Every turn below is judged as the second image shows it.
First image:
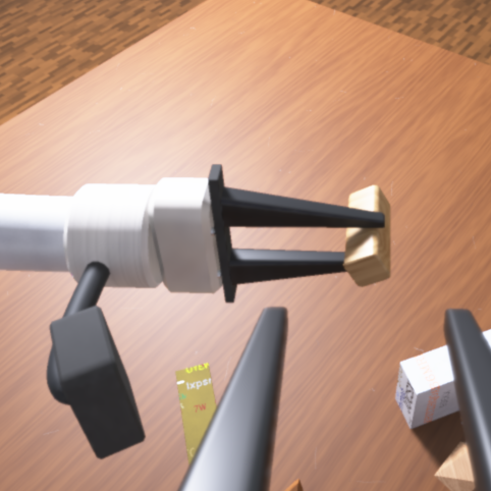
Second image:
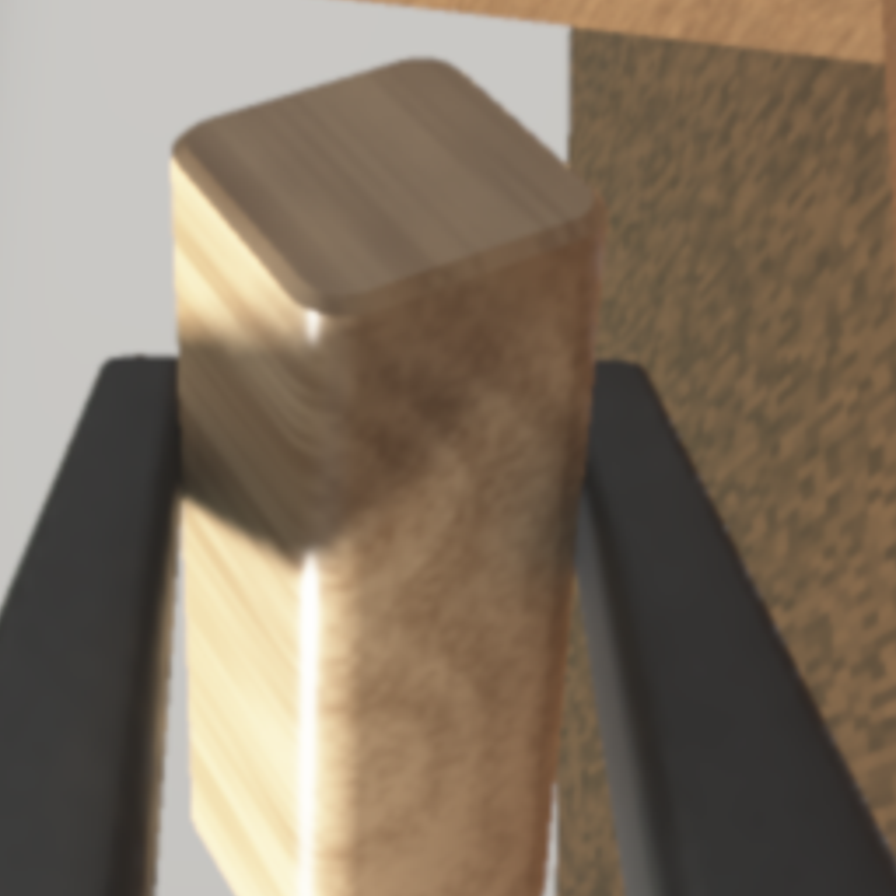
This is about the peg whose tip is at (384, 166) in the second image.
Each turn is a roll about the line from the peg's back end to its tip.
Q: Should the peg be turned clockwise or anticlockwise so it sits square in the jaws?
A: clockwise
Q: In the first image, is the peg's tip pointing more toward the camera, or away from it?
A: toward
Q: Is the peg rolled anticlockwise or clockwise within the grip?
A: anticlockwise
